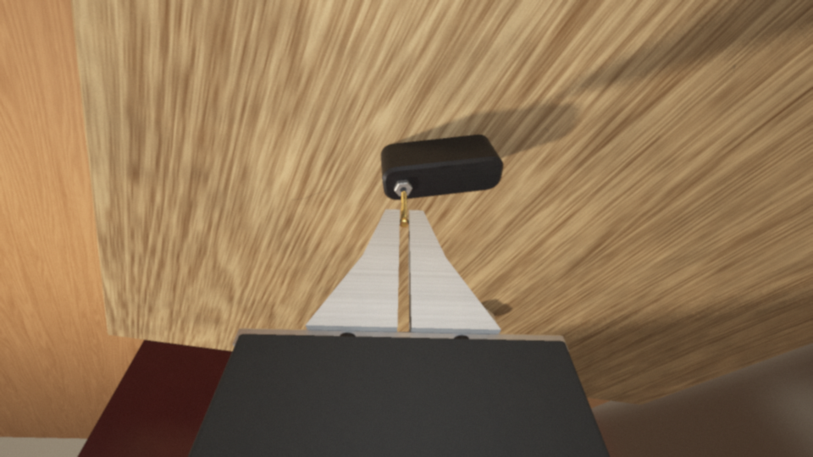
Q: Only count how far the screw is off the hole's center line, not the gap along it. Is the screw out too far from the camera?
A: No
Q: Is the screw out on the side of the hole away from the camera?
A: No
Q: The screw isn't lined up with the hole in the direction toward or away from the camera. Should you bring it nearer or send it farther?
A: Farther
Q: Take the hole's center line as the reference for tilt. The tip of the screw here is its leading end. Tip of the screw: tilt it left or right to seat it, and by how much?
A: Left by 6°
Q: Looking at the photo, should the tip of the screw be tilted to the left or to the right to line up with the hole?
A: To the left.
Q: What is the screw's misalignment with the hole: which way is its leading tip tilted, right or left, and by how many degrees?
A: Right, 6 degrees
